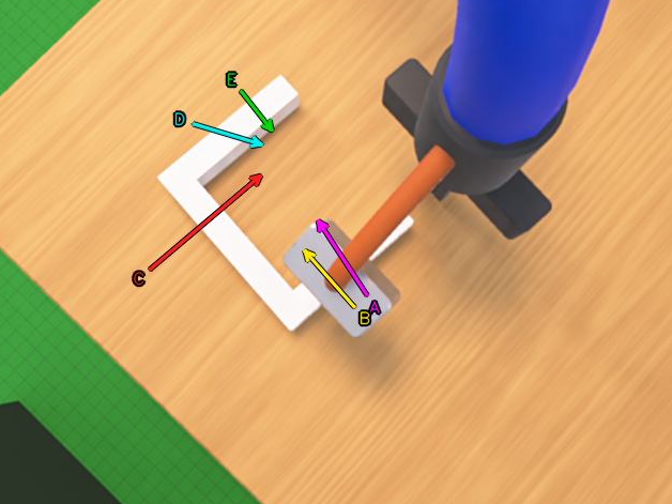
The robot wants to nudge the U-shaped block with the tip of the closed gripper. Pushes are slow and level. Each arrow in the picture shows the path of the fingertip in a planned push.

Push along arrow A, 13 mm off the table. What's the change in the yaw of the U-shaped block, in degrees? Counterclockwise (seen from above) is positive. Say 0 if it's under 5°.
10
